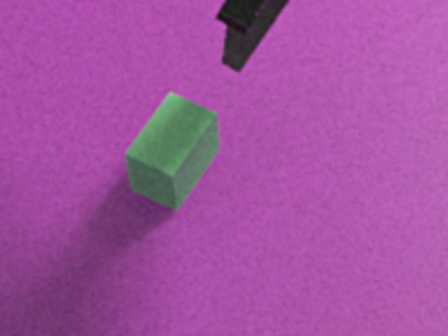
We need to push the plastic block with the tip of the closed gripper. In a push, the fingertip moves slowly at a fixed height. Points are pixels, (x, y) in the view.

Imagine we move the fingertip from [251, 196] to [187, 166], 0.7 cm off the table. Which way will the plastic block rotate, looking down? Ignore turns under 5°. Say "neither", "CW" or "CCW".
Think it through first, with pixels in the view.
In the view, it goes mostly left.
The center of mass is at [173, 151]. Projected to the push's height, it's at [174, 160].
The push's line passes through the center of mass.
Pushing left, through the center of mass, slides it with almost no turn.
Answer: neither
